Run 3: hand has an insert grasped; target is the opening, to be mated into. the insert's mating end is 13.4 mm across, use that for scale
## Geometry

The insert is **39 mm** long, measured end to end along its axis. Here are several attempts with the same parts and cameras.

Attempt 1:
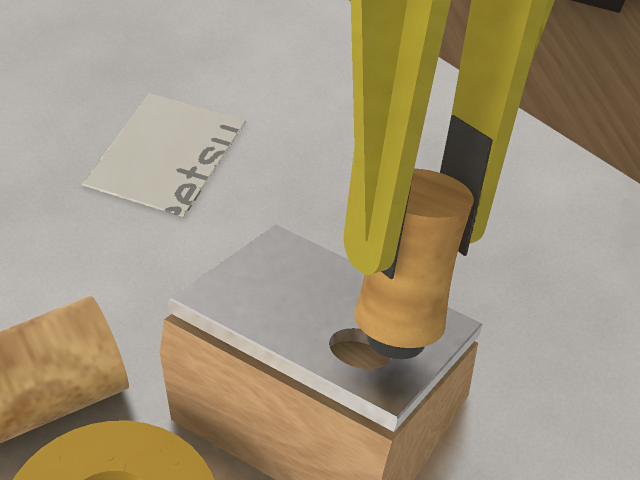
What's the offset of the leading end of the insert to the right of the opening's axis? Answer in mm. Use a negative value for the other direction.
7.2
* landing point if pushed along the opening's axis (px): (391, 356)
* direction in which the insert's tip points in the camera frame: [-0.12, 0.84, 0.52]

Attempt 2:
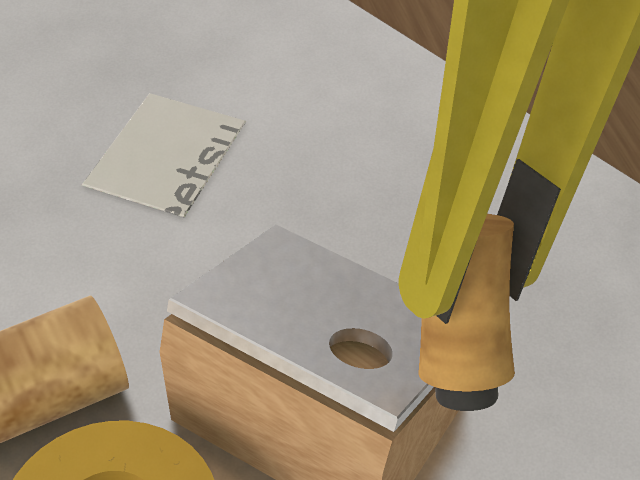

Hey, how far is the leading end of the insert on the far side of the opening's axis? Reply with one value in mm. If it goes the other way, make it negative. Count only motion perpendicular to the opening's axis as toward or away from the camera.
-11.0

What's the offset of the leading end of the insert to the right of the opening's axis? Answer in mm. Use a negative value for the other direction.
25.6
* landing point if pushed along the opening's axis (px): (463, 410)
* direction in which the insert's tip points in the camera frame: [0.05, 0.96, 0.26]

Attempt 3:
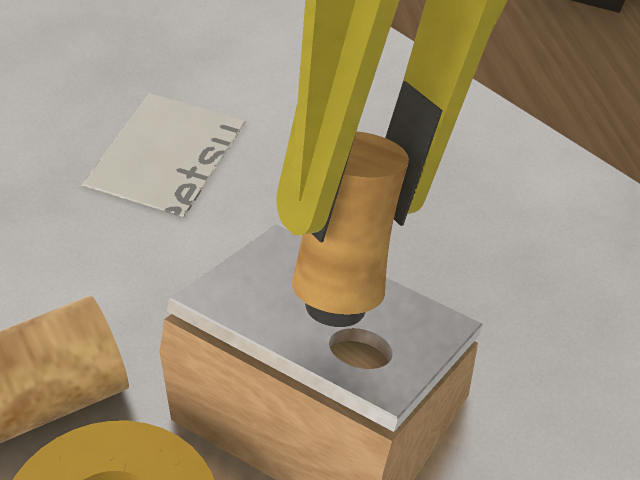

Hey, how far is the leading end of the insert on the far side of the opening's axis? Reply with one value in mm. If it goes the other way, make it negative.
-3.4

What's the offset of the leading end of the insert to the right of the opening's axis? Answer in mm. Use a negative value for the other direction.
-7.7
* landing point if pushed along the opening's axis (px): (325, 348)
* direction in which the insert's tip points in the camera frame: [-0.12, 0.85, 0.51]

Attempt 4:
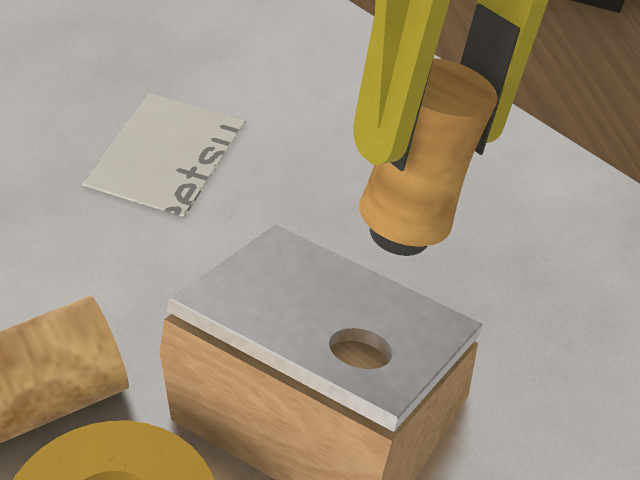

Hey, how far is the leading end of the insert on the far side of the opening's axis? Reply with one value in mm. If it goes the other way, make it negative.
3.6

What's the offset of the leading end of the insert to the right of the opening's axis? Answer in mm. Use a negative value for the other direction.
1.9
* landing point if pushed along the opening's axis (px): (371, 341)
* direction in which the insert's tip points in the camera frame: [-0.20, 0.75, 0.62]

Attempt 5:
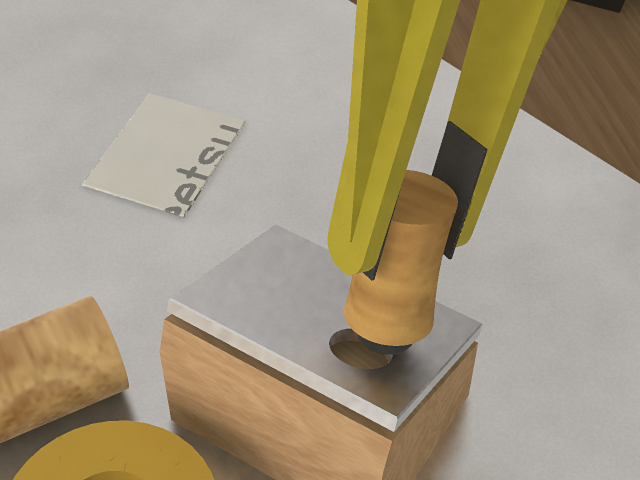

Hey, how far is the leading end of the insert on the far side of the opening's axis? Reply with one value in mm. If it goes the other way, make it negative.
4.4

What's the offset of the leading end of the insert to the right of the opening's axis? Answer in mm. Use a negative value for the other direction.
4.7
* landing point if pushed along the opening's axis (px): (383, 342)
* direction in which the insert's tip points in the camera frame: [-0.10, 0.80, 0.59]

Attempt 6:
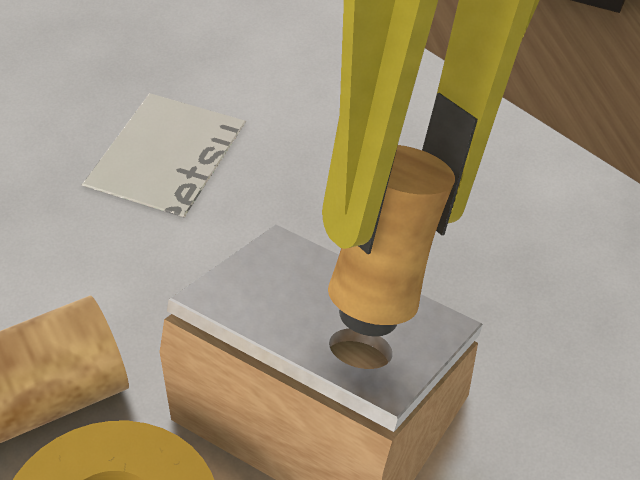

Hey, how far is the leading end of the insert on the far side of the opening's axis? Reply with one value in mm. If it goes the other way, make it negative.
0.1

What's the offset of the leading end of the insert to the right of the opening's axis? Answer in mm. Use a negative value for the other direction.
-0.2
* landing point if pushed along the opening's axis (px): (360, 347)
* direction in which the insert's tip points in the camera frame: [-0.19, 0.83, 0.52]

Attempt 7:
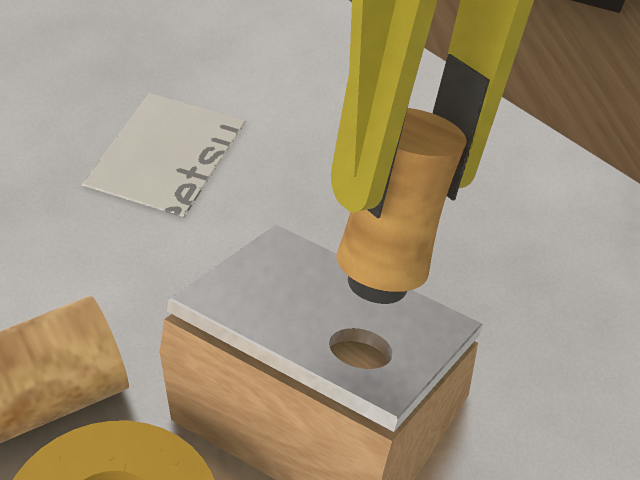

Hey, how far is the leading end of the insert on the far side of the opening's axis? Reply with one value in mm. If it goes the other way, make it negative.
0.0

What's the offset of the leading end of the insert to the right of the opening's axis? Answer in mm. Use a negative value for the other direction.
0.0
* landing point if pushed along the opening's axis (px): (360, 348)
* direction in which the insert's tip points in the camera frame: [-0.18, 0.83, 0.53]

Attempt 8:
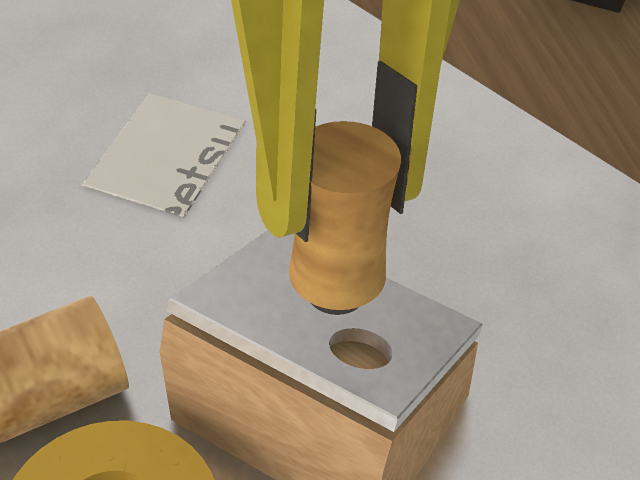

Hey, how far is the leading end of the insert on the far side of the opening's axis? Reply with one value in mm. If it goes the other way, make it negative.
-8.1

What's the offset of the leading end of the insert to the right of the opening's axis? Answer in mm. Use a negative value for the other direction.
-8.3
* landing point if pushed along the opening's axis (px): (319, 360)
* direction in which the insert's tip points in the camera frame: [-0.04, 0.69, 0.72]
